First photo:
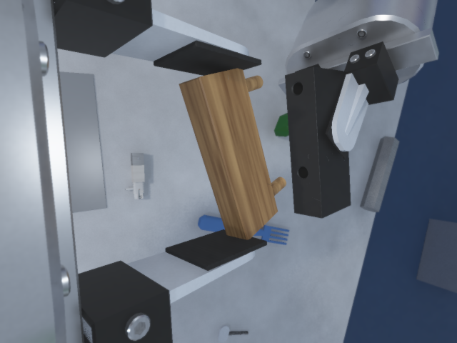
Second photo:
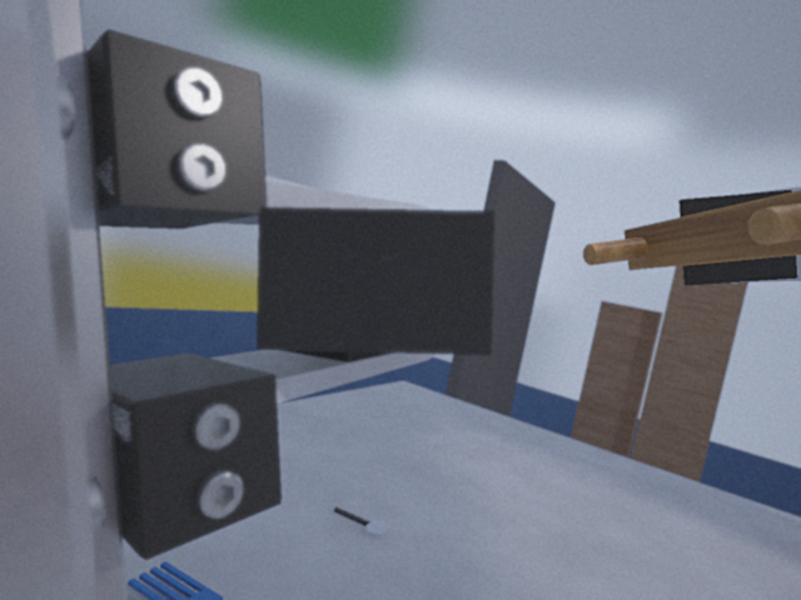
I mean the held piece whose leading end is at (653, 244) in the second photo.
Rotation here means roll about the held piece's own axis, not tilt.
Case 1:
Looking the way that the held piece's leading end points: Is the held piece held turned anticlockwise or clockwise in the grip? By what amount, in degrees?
1.9° anticlockwise
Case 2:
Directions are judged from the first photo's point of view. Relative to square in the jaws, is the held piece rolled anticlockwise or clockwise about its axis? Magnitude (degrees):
1.9° anticlockwise
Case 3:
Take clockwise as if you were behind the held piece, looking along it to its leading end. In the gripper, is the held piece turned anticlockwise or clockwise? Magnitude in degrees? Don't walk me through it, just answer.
1.9° anticlockwise
